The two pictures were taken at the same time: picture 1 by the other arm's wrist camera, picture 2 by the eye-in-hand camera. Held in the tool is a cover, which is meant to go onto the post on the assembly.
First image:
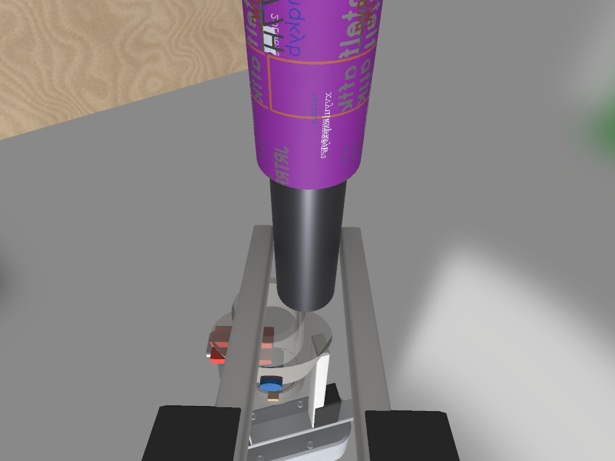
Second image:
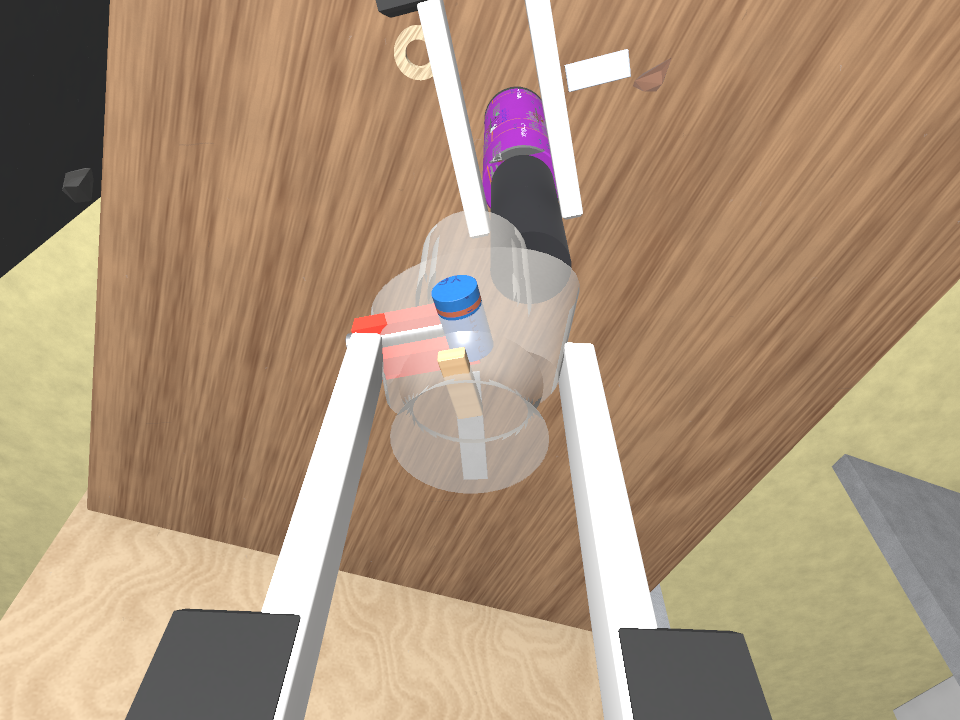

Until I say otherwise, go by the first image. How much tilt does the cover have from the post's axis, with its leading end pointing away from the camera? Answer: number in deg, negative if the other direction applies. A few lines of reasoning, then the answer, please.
Leading end at (268, 308)
50 mm back along its center line: (274, 358)
If it were straight, that would be at (274, 363)
The difference has a component of 5.0 px farther from the camera
At about 1.91 px/mm, that's 5.0 / 1.91 = 2.6 mm
Its rear end leans asin(2.6 / 50) = 3° that way, so its leading end points closer to the camera
Answer: -3
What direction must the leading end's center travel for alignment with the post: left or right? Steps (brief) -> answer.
Leading end at (268, 308), post at (305, 287)
Gap along the axis ≈ 3.2 mm
Pushed straight on, it lands at (268, 304)
Its miss has a component of 38.0 px left
Scale that way ≈ 2.47 px/mm
Offset = 38.0 / 2.47 = 15.4 mm
Answer: right
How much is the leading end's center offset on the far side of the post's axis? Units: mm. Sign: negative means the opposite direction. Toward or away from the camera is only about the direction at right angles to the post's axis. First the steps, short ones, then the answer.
The first image: leading end at (268, 308), post at (305, 287)
The second image: leading end at (474, 258), post at (530, 269)
Let g be the gap along the axis, d the offset away from the first image's camera, and s the offset to the right in the first image
s ≈ -15.4 mm
In the first image it looks 8.9 mm out along the axis: 0.58 g - 0.81 d - 0.06 s = 8.9
In the second image it looks -4.9 mm out along the axis: 0.47 g + 0.88 d - 0.01 s = -4.9
Solving: g = 3.3 mm, d = -7.5 mm
Answer: -7.5
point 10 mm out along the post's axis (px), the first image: (305, 300)
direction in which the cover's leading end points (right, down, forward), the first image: [0.02, -0.64, -0.76]
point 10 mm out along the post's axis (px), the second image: (532, 286)
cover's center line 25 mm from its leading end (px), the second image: (473, 307)
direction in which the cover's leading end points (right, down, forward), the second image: [0.01, -0.63, 0.78]
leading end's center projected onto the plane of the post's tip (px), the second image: (475, 252)
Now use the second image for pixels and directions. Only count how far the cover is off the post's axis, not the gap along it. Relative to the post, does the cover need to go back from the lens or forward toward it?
Back from the lens, 5.9 mm.
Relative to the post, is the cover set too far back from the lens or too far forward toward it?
Too far forward toward the lens, 5.9 mm.
